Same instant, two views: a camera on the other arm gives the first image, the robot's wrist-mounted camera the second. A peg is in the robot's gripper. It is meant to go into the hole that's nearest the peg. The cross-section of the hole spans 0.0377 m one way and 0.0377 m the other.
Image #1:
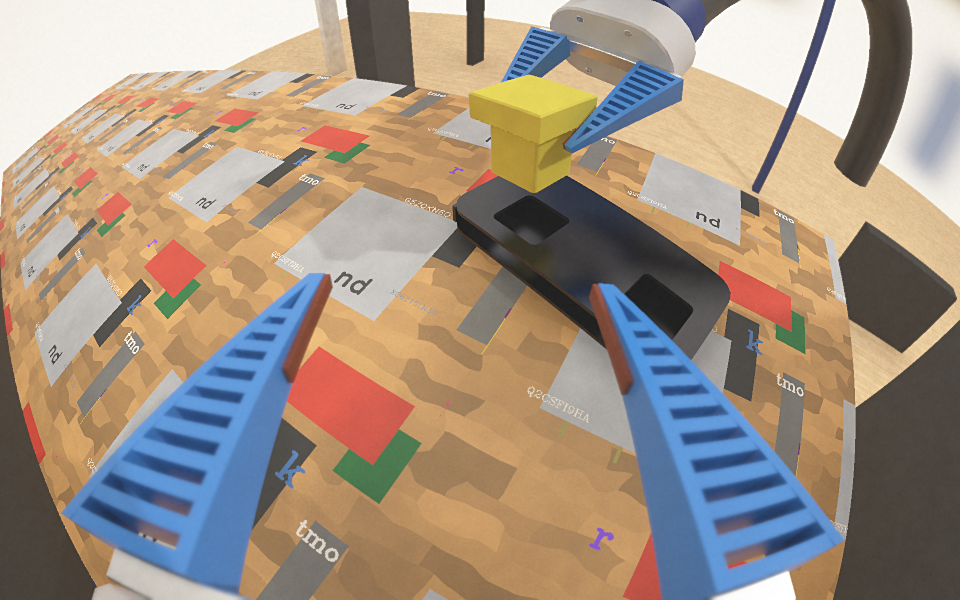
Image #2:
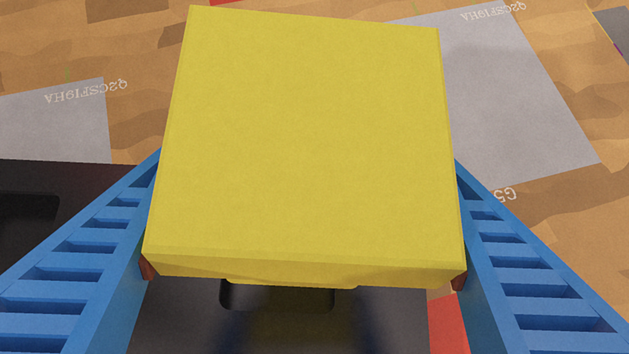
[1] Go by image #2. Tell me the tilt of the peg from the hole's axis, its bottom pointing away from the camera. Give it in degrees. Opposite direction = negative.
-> 0.6
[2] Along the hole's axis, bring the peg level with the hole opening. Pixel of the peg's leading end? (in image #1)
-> [525, 214]
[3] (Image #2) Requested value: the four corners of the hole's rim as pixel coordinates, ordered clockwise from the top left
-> [230, 200], [336, 205], [335, 314], [216, 309]
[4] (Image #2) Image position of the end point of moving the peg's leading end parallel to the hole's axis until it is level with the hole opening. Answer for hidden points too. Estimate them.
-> [296, 255]
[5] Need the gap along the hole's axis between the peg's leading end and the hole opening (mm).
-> 33.7 mm
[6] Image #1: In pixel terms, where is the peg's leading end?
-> [530, 171]
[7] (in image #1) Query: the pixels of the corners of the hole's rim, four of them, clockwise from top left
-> [490, 216], [529, 193], [572, 220], [534, 246]
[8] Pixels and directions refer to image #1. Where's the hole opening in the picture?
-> [531, 218]
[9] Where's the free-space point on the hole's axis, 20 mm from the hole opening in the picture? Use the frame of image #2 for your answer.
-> [277, 235]
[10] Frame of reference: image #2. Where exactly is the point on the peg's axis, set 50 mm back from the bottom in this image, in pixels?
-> [313, 121]
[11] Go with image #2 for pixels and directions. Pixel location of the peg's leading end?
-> [295, 221]
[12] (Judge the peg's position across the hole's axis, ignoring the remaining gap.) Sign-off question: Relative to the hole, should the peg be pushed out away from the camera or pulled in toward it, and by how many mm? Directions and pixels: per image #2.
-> Out away from the camera, 0.9 mm
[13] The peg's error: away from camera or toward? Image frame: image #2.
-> Toward the camera.
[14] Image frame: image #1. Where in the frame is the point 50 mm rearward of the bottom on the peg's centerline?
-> [534, 93]
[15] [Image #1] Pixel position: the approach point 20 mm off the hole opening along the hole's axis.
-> [535, 193]
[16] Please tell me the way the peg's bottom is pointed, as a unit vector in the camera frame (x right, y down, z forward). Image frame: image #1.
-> [0.05, 0.65, 0.76]
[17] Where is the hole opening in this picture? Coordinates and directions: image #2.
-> [280, 254]
